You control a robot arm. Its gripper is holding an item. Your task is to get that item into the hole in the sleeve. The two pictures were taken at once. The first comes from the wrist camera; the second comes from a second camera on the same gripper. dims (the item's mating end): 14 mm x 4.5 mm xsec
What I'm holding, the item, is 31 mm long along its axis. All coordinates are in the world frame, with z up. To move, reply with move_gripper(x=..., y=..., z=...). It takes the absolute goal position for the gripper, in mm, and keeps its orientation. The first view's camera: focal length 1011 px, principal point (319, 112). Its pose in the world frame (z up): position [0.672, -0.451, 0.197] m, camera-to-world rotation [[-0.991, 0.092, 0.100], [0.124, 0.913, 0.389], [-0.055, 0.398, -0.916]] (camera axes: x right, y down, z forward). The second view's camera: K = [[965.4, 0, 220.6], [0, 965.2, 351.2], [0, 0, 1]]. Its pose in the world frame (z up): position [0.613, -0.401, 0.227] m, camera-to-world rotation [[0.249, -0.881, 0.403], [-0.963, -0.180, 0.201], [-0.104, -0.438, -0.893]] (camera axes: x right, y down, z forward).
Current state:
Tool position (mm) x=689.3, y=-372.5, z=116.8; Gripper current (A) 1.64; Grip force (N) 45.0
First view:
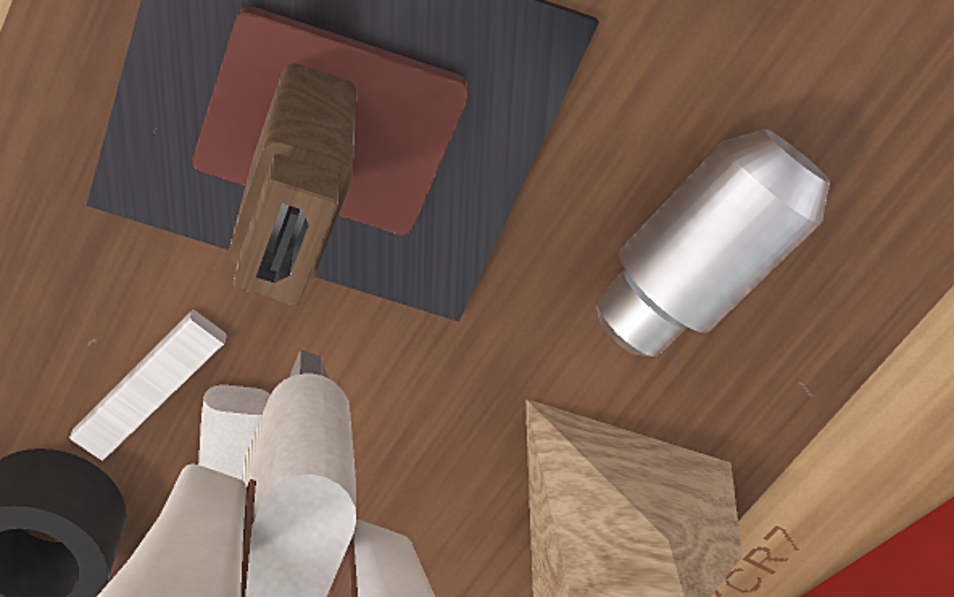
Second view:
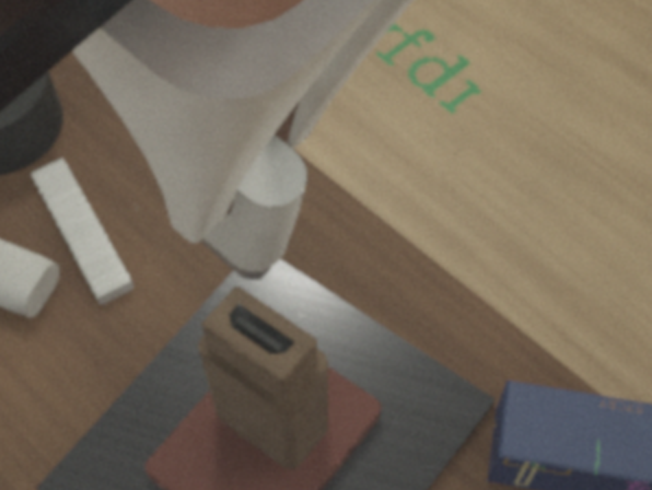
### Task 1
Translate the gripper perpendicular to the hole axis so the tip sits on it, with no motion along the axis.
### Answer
move_gripper(x=694.3, y=-373.4, z=116.8)

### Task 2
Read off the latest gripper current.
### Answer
1.64 A
